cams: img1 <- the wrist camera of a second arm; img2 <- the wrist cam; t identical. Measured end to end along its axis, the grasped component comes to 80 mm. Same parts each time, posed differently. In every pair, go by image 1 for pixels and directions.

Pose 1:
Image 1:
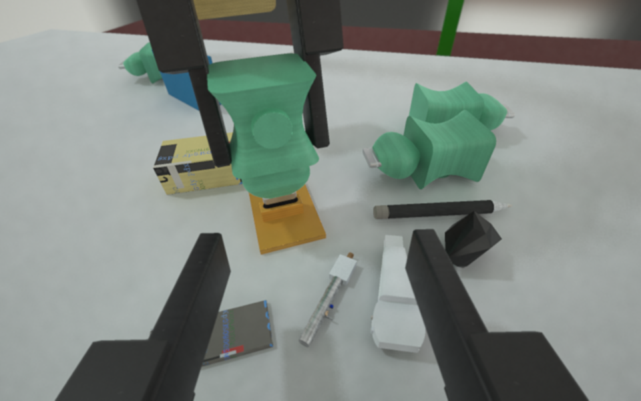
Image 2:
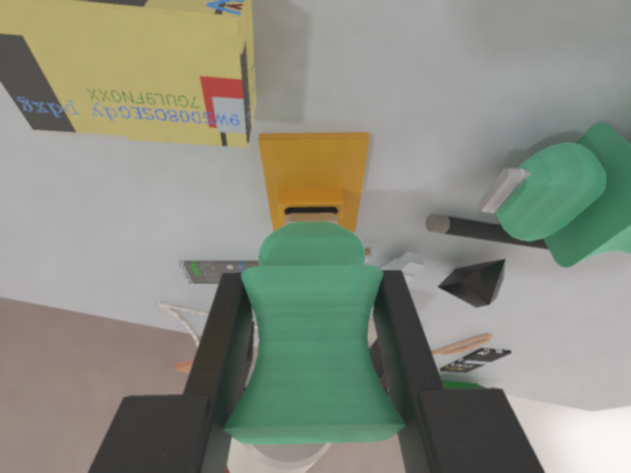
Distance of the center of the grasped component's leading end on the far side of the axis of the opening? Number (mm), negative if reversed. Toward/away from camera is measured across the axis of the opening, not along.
0.0
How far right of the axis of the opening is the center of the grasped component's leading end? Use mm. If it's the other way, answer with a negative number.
0.0
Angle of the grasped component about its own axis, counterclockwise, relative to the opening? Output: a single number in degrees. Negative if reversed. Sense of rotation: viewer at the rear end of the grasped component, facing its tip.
0
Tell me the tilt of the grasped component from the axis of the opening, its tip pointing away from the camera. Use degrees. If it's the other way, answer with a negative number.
0
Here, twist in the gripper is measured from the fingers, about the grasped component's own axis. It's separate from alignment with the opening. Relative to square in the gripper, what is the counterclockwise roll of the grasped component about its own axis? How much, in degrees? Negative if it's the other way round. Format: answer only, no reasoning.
0
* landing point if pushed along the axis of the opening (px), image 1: (280, 202)
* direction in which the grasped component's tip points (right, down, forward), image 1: [0.03, 0.73, 0.68]

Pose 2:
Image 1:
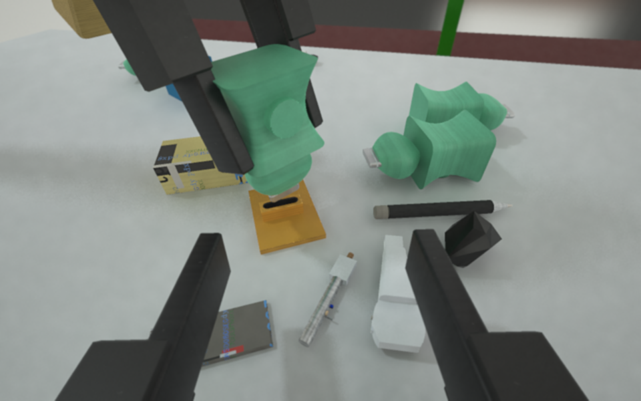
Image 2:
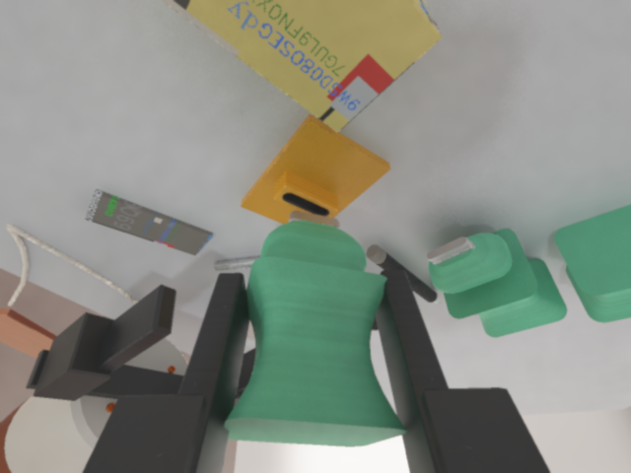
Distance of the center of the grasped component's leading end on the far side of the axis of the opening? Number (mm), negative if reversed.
1.2
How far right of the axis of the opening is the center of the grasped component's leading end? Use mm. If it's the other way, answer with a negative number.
3.6
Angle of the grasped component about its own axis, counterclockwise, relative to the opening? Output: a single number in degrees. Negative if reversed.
20
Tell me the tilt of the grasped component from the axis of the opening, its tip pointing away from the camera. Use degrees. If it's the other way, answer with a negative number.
0
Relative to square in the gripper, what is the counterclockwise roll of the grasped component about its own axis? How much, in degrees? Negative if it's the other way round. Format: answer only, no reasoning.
-15
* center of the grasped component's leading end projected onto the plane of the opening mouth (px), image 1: (286, 200)
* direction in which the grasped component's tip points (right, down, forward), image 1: [0.08, 0.72, 0.69]
